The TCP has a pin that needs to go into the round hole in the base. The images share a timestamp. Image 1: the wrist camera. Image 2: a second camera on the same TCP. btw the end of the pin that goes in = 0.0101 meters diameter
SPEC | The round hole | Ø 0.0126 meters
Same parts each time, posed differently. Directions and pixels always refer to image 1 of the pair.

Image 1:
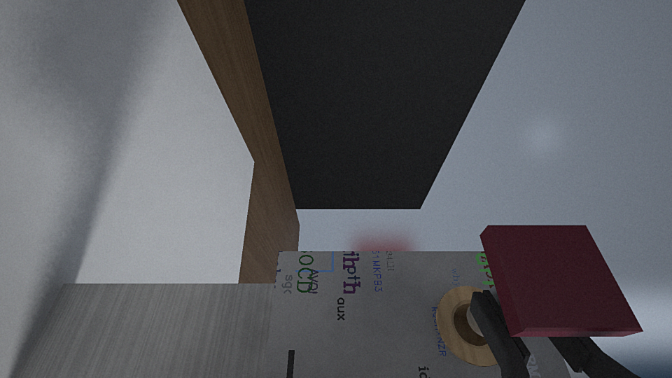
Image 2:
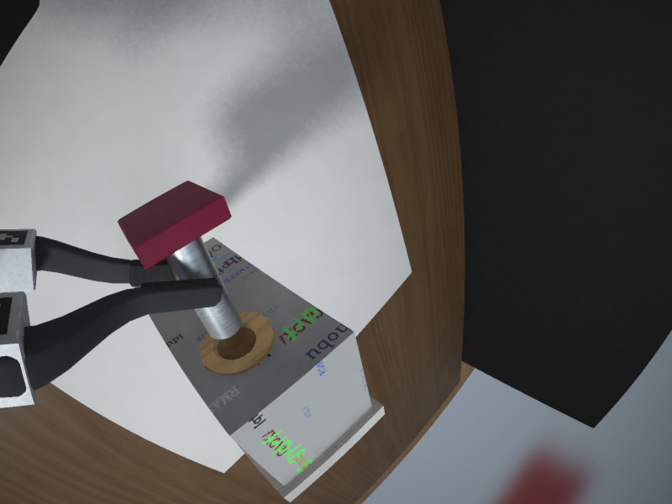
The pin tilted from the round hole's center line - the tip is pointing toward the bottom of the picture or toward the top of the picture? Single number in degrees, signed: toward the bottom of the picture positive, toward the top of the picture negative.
0
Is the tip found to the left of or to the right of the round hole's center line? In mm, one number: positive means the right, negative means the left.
0
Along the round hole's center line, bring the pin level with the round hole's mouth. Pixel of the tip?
[475, 324]
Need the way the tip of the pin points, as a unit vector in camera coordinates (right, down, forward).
[0.00, 0.59, 0.81]

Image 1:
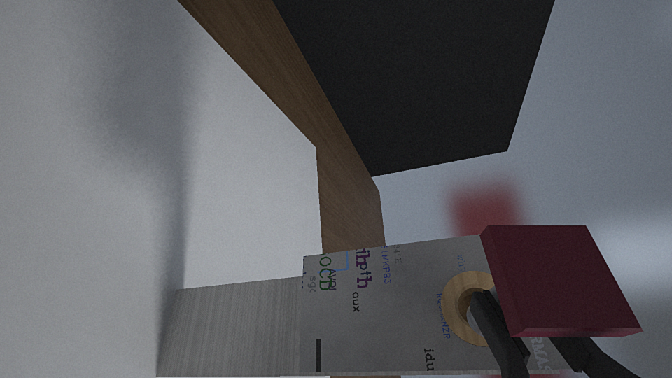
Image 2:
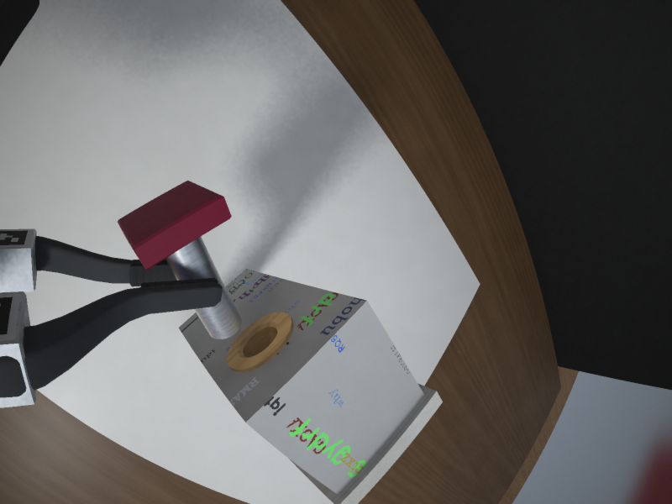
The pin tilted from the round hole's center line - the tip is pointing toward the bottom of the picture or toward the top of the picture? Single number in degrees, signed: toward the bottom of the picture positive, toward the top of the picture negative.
7
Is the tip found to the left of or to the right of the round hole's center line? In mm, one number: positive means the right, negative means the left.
0
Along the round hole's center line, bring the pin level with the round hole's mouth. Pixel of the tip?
[482, 322]
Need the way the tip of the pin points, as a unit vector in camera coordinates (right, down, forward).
[0.00, 0.59, 0.81]

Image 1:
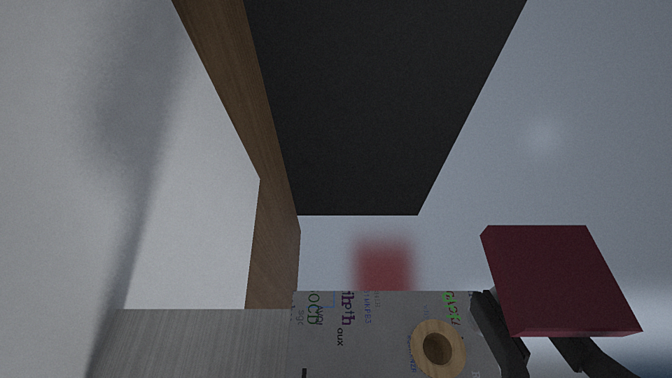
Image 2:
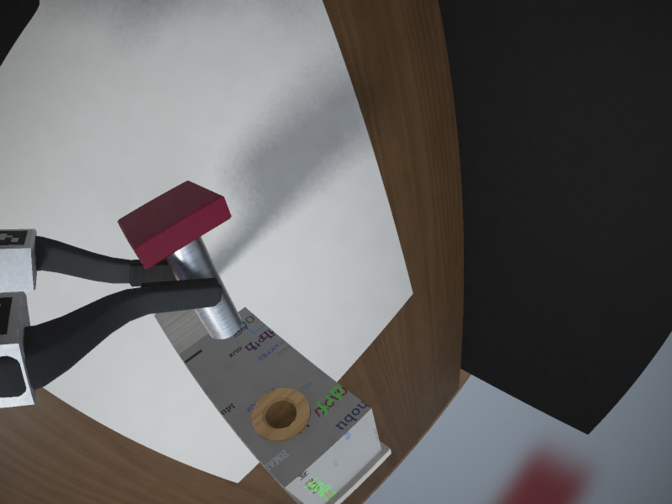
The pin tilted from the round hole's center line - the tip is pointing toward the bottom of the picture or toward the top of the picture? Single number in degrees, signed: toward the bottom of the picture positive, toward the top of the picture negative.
0
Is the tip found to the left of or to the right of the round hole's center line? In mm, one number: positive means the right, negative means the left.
0
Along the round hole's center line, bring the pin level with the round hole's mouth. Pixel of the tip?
[438, 348]
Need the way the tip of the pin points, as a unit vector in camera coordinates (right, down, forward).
[0.00, 0.59, 0.81]

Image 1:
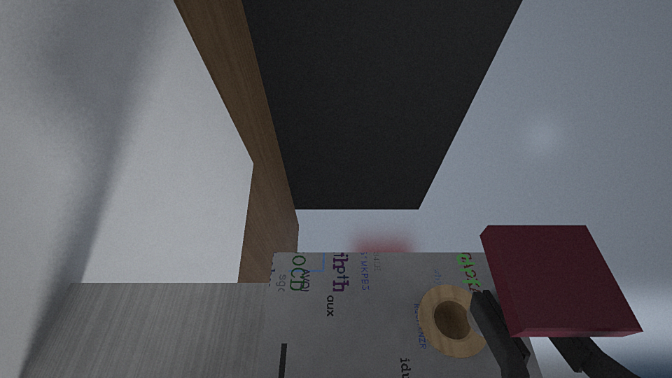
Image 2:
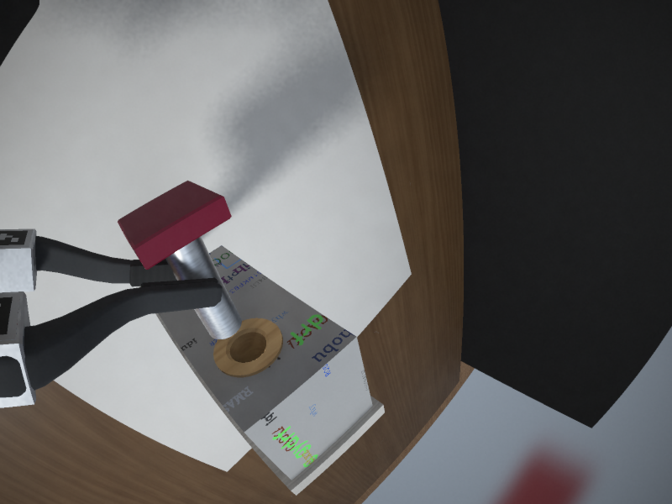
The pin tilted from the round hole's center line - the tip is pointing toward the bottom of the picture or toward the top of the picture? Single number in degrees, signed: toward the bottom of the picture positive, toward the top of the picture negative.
0
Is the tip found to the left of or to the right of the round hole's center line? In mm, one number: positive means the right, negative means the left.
4
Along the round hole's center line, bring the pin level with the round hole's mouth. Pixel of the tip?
[467, 329]
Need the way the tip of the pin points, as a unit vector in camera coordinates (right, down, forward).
[0.00, 0.59, 0.81]

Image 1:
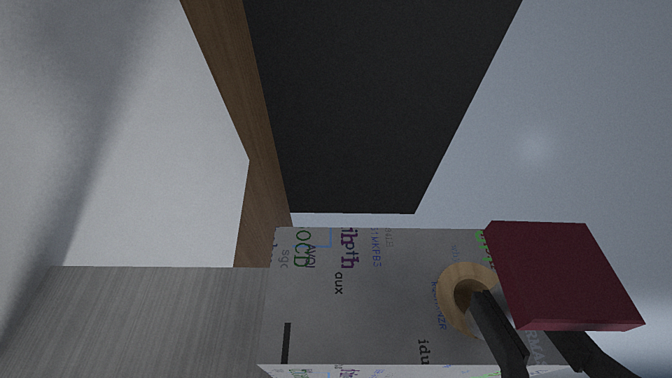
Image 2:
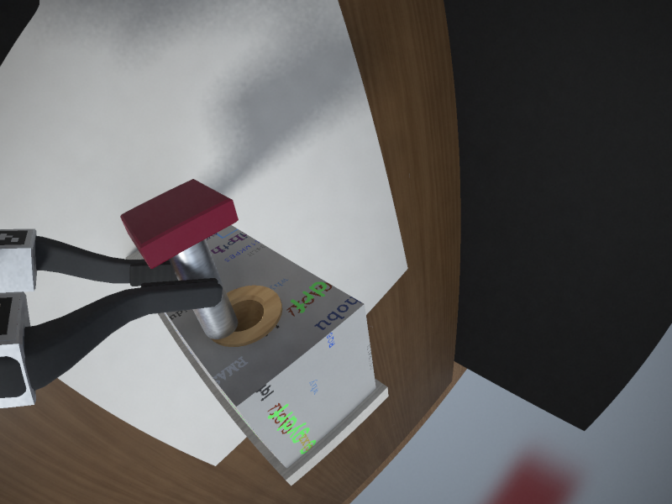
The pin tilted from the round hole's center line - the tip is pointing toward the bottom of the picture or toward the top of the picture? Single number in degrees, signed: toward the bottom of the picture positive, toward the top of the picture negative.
2
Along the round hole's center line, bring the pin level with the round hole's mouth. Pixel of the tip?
[481, 322]
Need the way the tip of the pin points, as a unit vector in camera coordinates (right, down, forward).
[-0.06, 0.63, 0.77]
